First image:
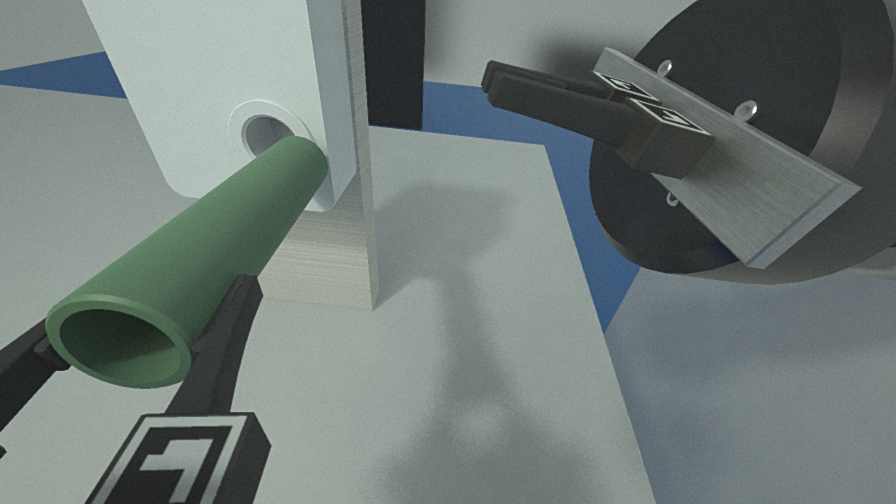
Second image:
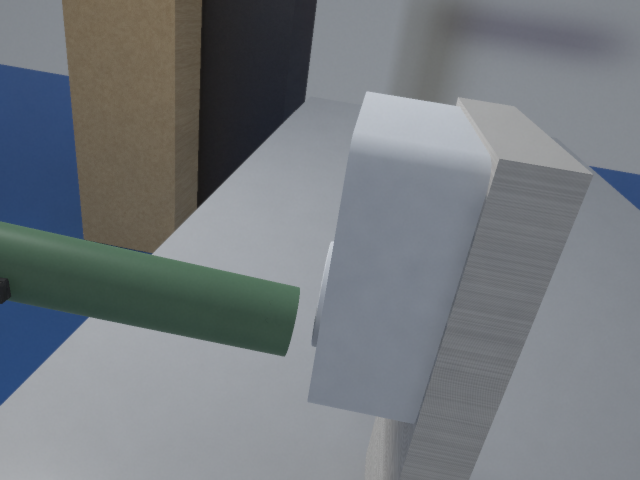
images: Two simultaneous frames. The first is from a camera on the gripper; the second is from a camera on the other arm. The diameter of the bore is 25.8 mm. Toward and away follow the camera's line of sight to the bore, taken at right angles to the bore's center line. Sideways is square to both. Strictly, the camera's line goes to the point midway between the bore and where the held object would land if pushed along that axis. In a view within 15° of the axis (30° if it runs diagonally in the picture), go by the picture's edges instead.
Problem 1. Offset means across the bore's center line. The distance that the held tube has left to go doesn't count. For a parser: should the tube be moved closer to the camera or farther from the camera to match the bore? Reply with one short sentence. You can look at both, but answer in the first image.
It should be moved farther from the camera.
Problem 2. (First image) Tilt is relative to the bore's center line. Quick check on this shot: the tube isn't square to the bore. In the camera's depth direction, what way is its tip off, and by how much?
Away from the camera, 10°
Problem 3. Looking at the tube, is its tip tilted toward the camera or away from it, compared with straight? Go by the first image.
away
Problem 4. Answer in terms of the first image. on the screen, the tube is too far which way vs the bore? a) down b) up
a
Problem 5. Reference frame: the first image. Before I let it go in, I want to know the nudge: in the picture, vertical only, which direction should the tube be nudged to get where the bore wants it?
Up
